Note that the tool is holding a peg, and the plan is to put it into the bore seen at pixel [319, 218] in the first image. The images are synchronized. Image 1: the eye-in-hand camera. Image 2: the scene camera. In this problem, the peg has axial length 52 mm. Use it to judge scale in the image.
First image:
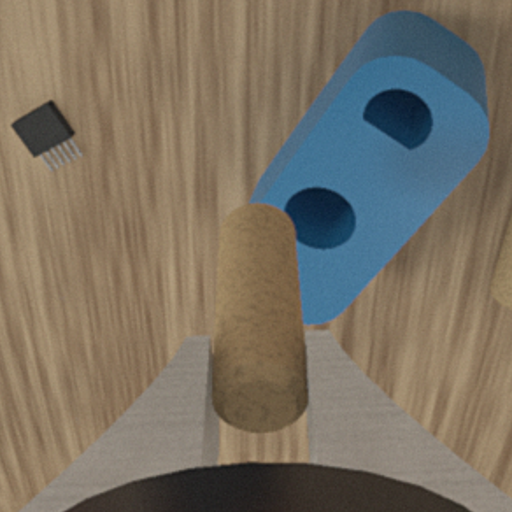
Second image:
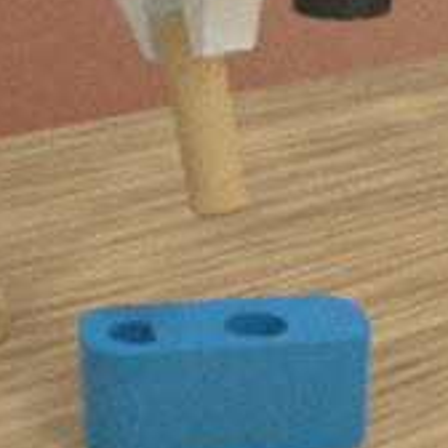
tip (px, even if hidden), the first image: (257, 230)
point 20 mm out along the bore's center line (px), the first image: (306, 262)
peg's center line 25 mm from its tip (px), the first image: (258, 303)
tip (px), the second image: (219, 214)
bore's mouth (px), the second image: (256, 325)
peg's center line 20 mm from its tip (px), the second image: (207, 138)
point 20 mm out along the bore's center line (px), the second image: (256, 259)
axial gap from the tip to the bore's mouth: 39.8 mm
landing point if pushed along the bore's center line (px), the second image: (219, 351)
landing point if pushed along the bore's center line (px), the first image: (292, 144)
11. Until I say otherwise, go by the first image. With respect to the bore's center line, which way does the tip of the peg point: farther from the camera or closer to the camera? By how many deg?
5° farther
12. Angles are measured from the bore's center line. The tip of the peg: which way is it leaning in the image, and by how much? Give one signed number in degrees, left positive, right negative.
12°
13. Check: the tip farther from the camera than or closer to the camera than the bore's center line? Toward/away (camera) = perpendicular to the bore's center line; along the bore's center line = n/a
closer
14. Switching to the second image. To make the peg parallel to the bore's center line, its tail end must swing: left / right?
right
